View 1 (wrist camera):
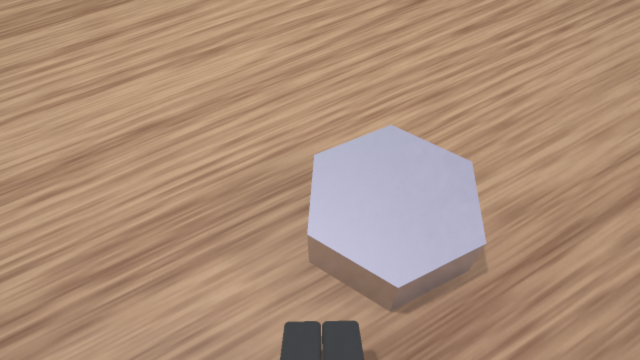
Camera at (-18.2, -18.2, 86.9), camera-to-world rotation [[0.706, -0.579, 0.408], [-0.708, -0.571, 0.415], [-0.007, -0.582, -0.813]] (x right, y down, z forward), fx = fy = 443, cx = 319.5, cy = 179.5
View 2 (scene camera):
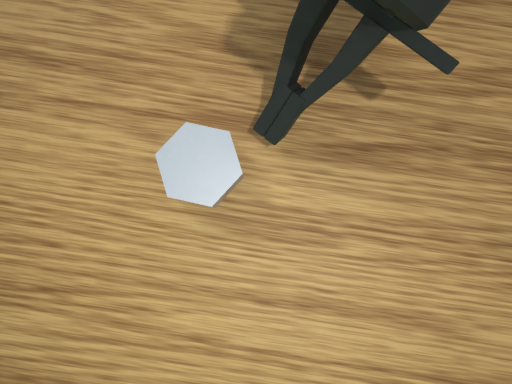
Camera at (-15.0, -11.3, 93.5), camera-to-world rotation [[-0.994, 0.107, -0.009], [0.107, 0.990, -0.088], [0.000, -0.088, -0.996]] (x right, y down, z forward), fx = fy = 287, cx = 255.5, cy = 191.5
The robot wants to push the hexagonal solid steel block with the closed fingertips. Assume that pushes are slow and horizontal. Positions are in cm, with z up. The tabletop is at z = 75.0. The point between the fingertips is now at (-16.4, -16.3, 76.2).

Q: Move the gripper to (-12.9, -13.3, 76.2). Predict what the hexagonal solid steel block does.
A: It slides, and turns clockwise by about 35° (seen from above).
